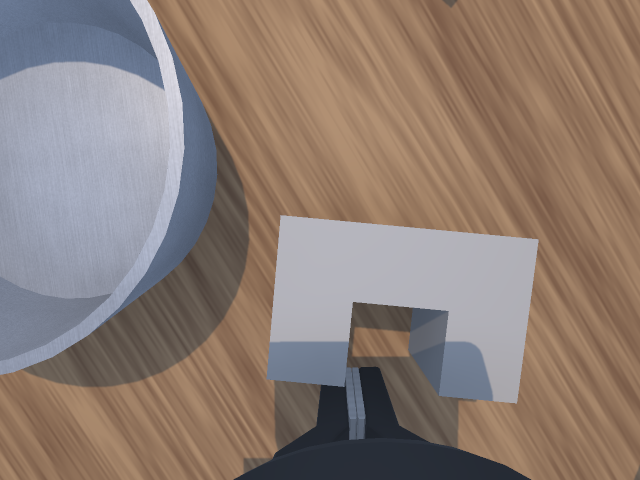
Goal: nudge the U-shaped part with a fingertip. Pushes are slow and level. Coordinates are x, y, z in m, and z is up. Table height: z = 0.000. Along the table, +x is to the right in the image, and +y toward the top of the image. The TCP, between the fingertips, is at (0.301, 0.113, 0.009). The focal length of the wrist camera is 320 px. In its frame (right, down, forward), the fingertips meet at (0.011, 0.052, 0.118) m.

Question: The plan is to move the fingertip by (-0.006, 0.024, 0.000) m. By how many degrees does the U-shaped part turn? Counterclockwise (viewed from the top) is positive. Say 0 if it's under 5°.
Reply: -21

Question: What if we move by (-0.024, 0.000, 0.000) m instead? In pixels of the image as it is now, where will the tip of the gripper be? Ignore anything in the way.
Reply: (285, 379)

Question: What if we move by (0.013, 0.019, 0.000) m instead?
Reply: (386, 329)
